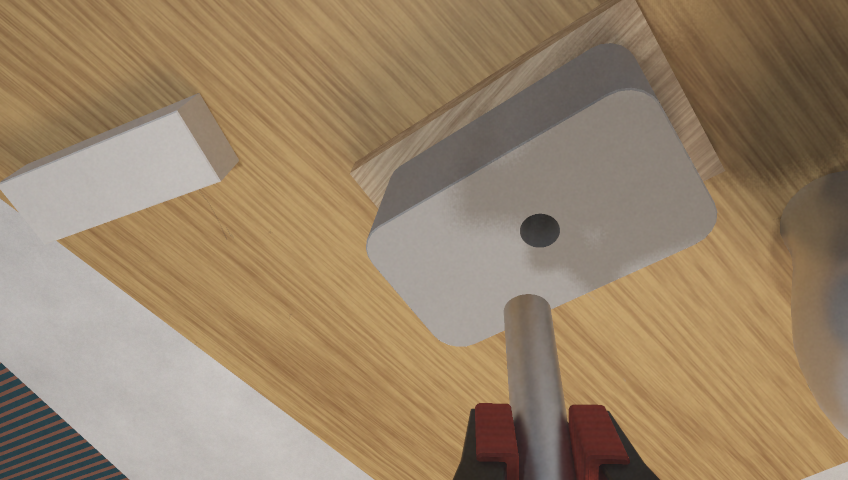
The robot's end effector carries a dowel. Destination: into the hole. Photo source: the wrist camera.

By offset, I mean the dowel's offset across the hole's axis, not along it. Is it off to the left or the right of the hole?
left
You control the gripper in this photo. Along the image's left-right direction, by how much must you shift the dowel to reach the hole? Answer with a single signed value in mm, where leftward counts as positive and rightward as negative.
-4.6 mm
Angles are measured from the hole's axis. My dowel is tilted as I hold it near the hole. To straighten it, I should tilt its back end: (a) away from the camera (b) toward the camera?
b
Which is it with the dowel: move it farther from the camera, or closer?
Move it farther from the camera, 7.3 mm.
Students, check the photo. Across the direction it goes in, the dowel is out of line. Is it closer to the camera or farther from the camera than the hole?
Closer
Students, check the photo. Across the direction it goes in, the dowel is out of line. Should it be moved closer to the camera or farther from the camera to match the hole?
Farther
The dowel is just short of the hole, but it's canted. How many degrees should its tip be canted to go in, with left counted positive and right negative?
-3°
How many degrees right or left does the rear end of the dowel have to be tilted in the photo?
3° left.
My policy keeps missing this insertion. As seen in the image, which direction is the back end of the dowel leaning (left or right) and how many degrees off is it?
Right, 3 degrees
